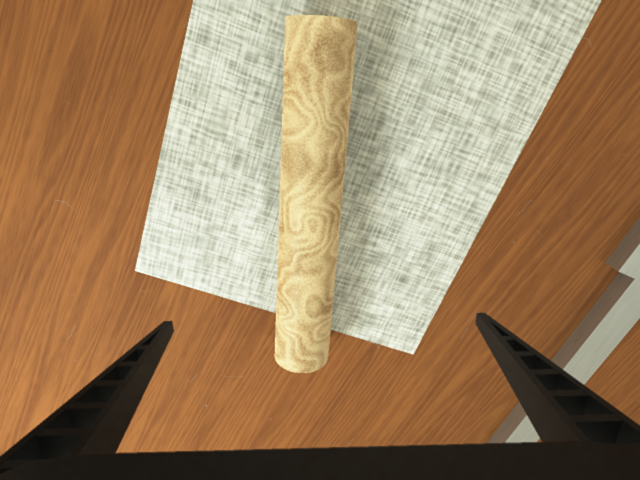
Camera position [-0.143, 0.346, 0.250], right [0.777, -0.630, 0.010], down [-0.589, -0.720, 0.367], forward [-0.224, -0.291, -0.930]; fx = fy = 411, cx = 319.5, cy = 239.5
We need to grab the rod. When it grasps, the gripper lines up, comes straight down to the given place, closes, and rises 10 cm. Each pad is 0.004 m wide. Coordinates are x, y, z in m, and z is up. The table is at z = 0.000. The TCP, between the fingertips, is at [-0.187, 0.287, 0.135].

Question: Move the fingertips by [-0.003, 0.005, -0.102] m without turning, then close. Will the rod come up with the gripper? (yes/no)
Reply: no

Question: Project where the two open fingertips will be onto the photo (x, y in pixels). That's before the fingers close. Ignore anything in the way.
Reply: [222, 220] and [400, 215]

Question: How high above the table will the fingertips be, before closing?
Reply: 0.033 m

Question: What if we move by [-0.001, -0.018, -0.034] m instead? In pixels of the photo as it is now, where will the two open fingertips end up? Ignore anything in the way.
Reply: [229, 311] and [466, 304]

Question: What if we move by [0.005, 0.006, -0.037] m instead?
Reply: [200, 257] and [444, 251]
